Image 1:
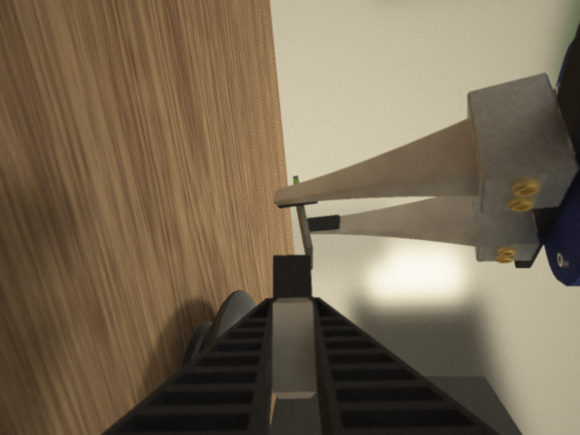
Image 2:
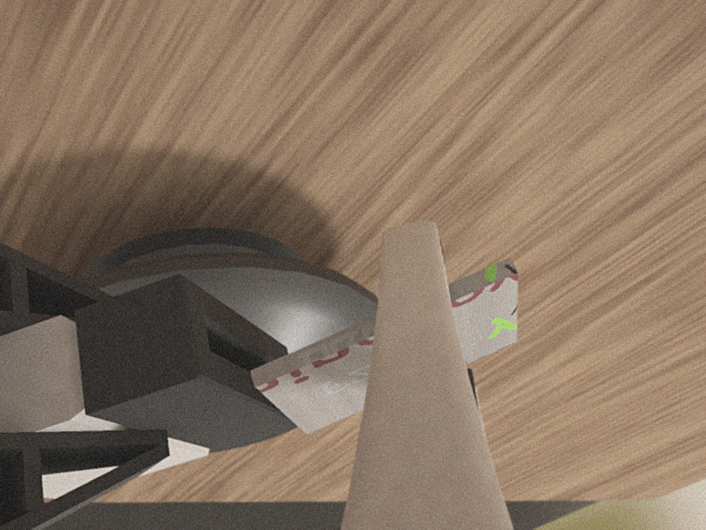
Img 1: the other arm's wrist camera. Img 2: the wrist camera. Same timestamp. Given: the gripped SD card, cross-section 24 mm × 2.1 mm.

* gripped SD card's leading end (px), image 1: (310, 259)
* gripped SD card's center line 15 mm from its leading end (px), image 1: (303, 225)
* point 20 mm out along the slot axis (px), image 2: (397, 310)
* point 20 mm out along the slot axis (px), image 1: (290, 218)
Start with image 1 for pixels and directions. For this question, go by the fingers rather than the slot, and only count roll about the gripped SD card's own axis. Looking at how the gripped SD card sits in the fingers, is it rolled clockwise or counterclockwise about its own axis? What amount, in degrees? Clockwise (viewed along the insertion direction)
23 degrees counterclockwise
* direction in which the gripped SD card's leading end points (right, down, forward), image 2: [-0.92, 0.40, -0.01]
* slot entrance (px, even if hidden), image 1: (291, 266)
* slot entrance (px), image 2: (251, 358)
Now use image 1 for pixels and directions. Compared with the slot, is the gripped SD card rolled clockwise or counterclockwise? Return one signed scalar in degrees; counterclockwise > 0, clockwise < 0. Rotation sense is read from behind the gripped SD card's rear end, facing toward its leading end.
-3
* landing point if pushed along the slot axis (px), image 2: (262, 412)
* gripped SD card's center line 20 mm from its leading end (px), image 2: (426, 342)
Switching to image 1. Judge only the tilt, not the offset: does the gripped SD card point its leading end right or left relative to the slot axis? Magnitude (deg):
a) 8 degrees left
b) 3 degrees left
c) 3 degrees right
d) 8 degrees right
d
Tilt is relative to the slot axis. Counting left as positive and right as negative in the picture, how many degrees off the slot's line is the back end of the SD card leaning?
8°
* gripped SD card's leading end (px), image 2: (280, 406)
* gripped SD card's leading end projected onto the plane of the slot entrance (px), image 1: (310, 266)
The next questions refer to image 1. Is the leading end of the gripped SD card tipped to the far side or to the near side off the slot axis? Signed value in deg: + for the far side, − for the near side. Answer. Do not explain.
-6
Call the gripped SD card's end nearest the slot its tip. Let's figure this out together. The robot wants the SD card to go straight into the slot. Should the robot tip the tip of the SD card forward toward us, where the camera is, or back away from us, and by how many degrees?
Back away from us, 6 degrees.
